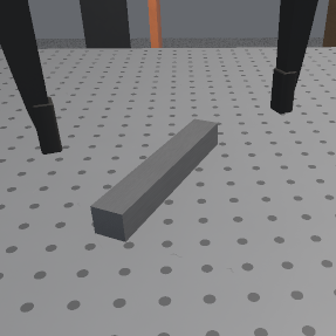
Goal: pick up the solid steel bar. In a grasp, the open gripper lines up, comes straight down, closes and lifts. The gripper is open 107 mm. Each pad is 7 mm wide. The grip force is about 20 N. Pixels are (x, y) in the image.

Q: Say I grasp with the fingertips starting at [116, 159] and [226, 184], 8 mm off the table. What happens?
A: It's held firmly, and lifts cleanly.
